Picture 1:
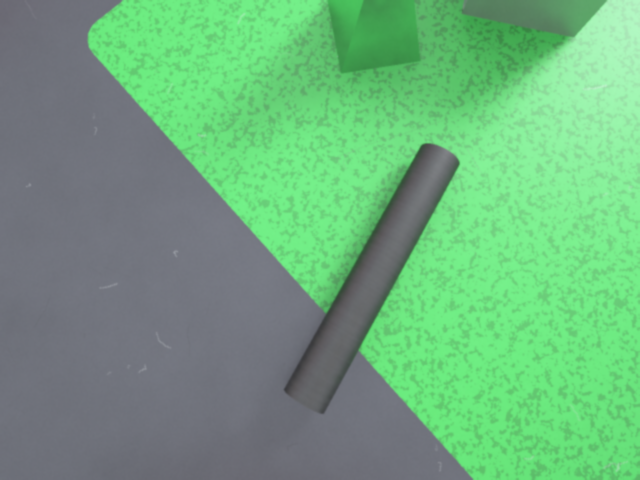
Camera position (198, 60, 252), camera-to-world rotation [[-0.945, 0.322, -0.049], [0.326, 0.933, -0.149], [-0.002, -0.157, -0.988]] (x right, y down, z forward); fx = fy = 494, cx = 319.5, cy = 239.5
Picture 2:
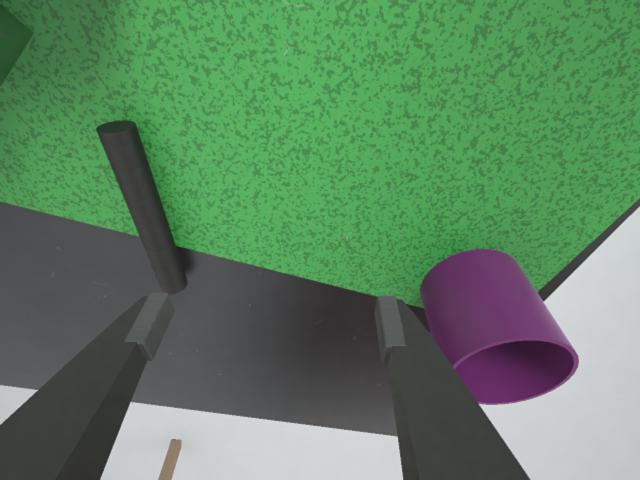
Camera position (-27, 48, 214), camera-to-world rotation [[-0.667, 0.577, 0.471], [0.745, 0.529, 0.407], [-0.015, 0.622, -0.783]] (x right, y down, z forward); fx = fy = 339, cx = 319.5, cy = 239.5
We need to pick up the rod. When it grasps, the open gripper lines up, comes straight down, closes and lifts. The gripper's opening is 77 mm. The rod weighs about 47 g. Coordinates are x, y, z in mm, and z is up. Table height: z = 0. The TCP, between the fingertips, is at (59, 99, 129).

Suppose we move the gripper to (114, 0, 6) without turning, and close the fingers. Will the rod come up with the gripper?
Yes

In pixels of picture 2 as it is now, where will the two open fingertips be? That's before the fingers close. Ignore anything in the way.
(55, 120) and (178, 121)

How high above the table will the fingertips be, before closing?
6 mm

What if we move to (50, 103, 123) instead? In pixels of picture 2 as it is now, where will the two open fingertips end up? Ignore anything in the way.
(198, 281) and (399, 283)

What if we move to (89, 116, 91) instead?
(201, 288) and (346, 289)

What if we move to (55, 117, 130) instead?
(219, 317) and (416, 320)

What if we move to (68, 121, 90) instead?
(232, 270) and (384, 272)
